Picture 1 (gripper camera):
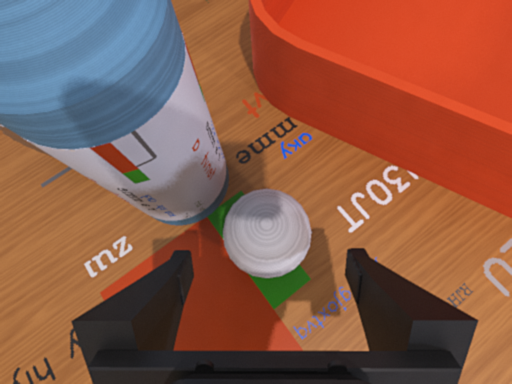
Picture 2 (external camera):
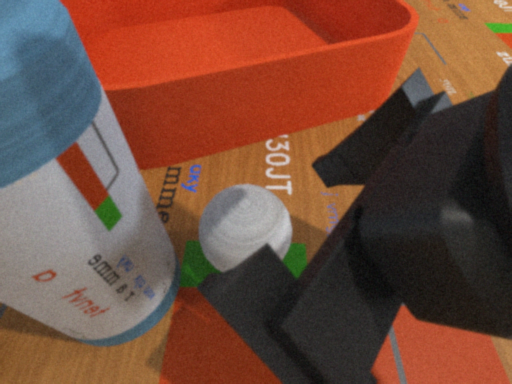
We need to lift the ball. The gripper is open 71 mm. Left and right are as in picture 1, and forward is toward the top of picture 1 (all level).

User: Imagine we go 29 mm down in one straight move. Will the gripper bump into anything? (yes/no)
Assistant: no
